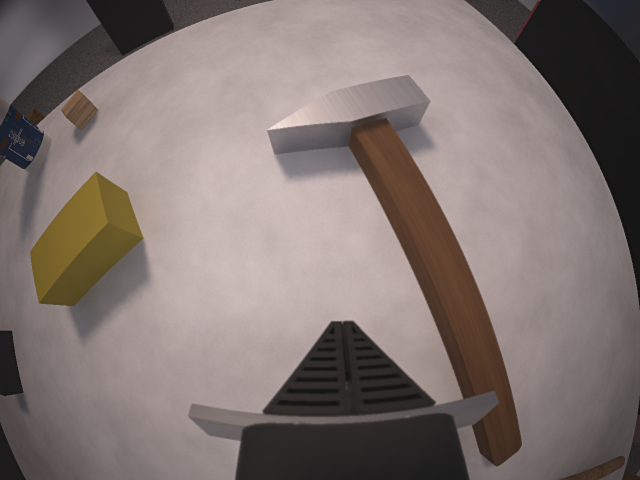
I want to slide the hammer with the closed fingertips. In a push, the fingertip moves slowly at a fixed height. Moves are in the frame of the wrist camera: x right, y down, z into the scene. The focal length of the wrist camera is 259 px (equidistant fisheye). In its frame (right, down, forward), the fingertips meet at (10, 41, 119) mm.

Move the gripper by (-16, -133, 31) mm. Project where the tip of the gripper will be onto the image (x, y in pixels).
(311, 97)

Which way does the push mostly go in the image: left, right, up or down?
up

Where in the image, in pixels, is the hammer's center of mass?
(375, 132)

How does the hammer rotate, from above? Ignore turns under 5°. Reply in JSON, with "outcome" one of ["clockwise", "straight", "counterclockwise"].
{"outcome": "clockwise"}
